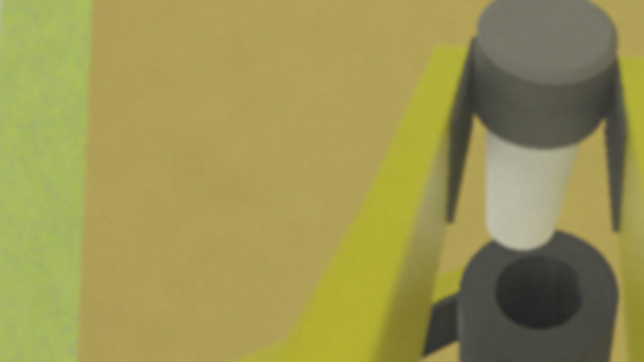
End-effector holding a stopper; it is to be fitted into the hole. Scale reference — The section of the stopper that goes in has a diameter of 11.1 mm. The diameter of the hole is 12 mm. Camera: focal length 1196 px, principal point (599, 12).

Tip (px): (520, 221)
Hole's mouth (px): (539, 291)
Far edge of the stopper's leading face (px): (522, 194)
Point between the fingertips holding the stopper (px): (541, 84)
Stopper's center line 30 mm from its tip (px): (546, 46)
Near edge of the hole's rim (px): (537, 329)
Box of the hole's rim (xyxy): [494, 255, 583, 329]
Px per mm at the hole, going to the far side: 6.2
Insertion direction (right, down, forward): [-0.07, 0.75, 0.66]

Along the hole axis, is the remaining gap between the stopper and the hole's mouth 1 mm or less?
No
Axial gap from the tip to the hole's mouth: 14.3 mm
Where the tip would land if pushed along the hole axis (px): (517, 289)

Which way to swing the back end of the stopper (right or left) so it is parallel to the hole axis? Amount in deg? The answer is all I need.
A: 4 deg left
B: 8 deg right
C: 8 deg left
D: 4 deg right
A

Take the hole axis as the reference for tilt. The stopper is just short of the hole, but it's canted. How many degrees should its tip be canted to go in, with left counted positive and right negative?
-4°

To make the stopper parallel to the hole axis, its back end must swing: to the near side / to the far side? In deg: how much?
0 deg
